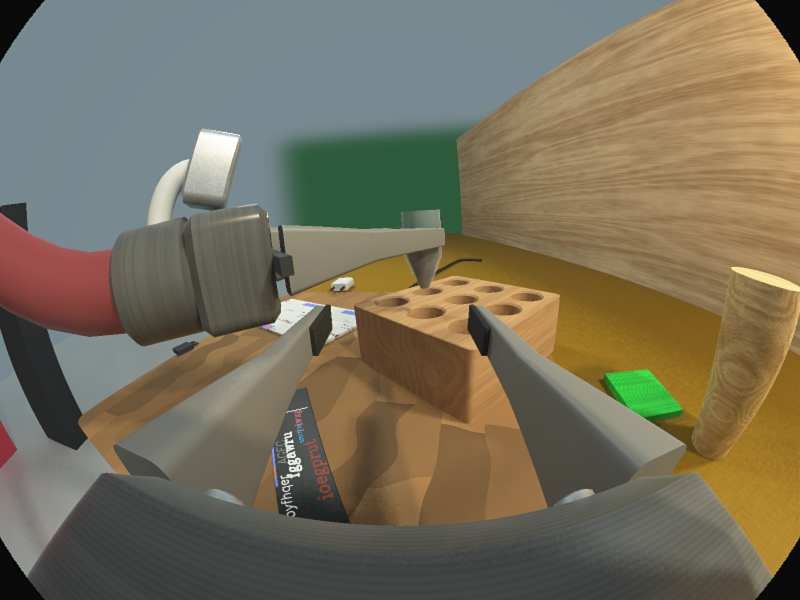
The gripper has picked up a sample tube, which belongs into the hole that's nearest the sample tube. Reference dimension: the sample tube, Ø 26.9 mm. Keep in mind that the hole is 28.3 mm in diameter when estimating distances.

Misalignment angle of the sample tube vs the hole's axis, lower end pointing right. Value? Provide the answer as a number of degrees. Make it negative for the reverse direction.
0
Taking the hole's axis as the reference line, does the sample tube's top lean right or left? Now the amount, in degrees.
0 deg
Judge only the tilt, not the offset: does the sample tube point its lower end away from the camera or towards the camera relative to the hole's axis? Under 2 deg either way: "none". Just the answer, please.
none
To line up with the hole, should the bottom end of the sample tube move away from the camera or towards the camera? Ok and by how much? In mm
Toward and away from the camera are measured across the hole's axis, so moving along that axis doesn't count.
Hard to tell from this view: probably between 4.0 mm towards and 6.0 mm away. I'd look again from closer, or from another side.
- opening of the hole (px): (425, 311)
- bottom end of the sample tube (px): (424, 288)
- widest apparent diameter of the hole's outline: 38 px
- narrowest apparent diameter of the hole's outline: 13 px
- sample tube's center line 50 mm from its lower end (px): (420, 219)
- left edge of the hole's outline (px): (406, 312)
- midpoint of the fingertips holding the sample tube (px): (426, 235)
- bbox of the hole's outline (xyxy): [406, 305, 444, 318]
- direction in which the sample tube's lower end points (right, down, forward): [0.07, 0.95, 0.29]
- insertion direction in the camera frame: [0.07, 0.95, 0.29]
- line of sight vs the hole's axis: 70 deg
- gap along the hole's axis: 17.6 mm
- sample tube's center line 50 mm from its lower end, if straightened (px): (420, 219)
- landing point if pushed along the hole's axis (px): (426, 311)
